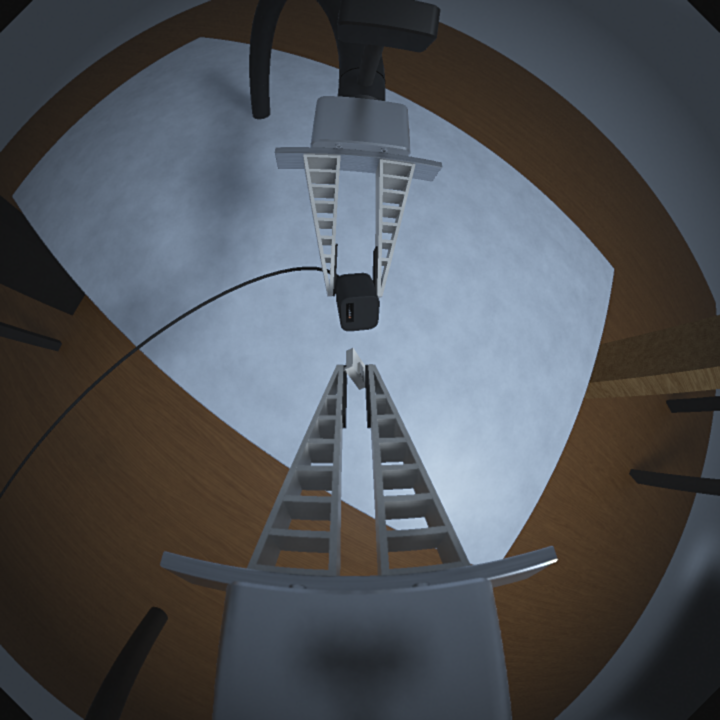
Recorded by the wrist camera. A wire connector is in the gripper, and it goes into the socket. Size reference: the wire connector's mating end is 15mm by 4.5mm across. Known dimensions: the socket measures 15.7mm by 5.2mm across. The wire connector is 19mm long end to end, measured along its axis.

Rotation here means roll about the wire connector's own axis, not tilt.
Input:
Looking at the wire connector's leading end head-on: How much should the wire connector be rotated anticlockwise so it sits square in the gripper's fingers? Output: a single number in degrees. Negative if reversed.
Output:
28.2
